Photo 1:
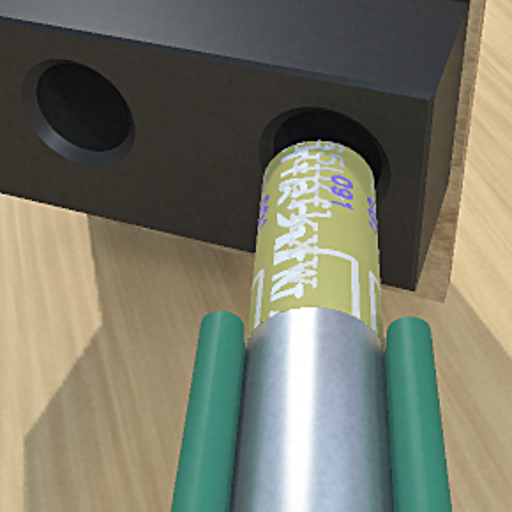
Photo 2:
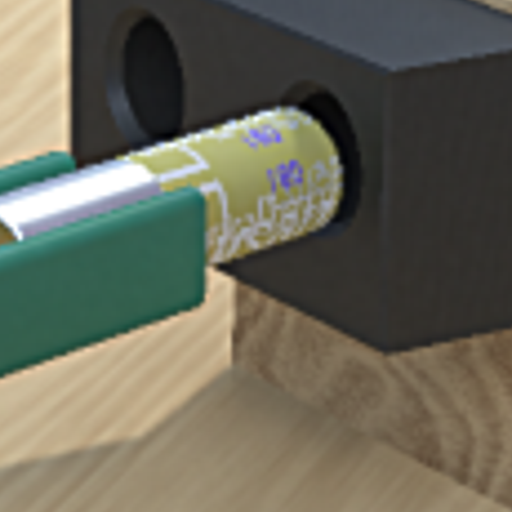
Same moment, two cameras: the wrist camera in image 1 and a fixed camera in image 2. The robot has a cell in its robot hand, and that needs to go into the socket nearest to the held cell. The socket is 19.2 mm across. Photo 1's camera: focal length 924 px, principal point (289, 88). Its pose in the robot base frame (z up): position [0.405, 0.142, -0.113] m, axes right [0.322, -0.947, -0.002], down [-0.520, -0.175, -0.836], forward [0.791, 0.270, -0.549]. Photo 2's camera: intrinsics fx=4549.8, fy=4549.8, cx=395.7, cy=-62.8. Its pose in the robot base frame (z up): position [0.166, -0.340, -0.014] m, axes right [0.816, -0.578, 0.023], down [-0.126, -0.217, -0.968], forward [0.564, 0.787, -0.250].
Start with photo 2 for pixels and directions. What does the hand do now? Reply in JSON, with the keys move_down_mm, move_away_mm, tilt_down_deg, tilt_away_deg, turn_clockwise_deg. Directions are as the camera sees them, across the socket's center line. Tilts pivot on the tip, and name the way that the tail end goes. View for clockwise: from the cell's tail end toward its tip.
{"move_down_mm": -0.9, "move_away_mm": 0.2, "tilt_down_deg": -5, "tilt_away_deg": 16, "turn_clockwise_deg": 0}
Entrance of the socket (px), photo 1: (323, 165)
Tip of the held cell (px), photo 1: (318, 184)
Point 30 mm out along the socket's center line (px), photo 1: (261, 289)
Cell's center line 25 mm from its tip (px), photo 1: (316, 295)
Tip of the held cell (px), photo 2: (293, 170)
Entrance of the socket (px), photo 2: (316, 159)
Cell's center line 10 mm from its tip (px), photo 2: (249, 184)
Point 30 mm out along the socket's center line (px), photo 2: (139, 192)
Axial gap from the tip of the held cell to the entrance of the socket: 4 mm
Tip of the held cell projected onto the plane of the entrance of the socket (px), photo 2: (318, 165)
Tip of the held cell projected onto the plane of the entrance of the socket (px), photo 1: (325, 169)
